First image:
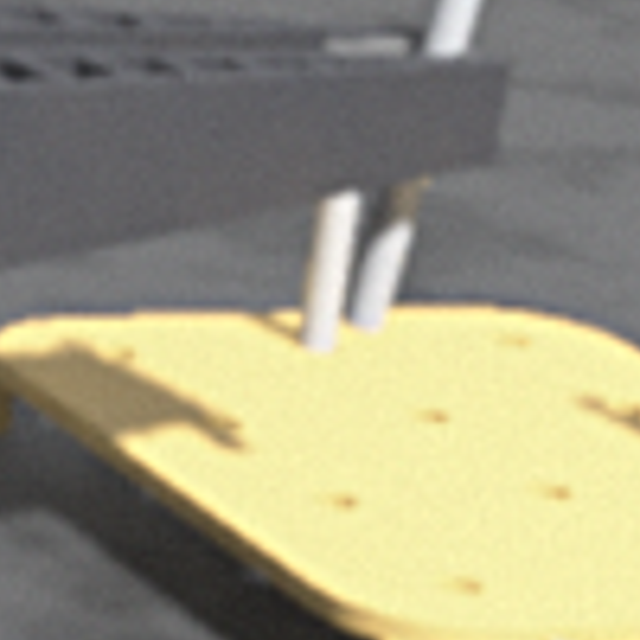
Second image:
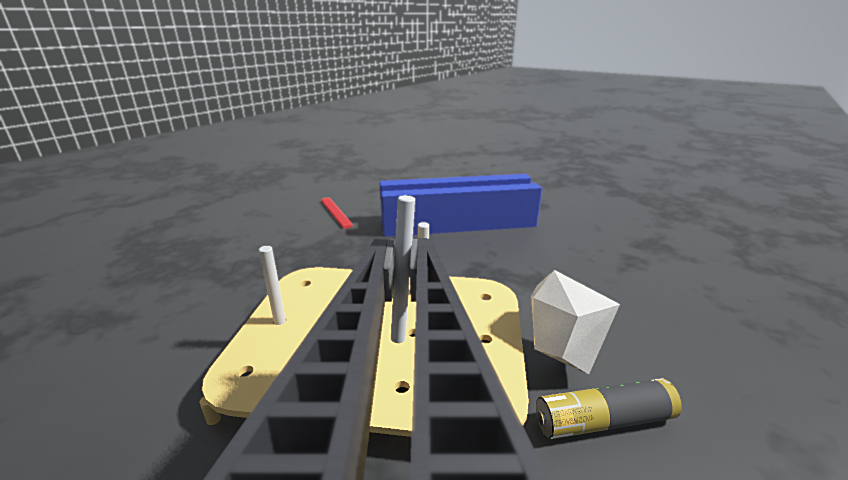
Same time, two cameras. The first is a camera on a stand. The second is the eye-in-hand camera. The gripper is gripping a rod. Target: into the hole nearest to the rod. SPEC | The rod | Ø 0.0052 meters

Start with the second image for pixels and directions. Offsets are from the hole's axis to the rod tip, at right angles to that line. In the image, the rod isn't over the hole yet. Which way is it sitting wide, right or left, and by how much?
Left, 1 mm
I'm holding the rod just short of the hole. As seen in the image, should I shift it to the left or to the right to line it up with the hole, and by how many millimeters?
To the right, 1 mm
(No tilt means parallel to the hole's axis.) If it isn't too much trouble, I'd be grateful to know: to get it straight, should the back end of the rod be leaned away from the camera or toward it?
Toward
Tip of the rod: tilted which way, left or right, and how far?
5° to the left
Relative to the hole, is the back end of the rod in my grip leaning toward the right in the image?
Yes
